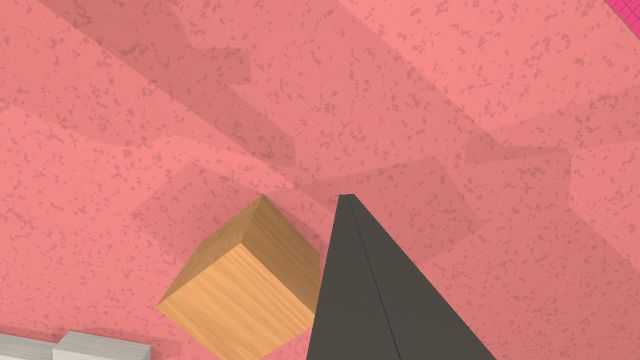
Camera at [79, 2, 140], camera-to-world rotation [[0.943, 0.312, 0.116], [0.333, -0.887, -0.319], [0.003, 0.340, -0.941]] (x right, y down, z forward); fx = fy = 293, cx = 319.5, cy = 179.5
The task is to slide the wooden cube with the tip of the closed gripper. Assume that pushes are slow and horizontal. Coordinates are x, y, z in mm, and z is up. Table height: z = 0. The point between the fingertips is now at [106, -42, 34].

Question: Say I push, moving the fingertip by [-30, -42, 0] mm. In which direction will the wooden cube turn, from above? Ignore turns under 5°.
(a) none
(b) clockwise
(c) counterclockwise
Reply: c

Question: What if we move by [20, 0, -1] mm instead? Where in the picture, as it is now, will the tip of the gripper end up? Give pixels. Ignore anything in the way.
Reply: [391, 222]

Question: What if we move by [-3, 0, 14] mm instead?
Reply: [341, 222]
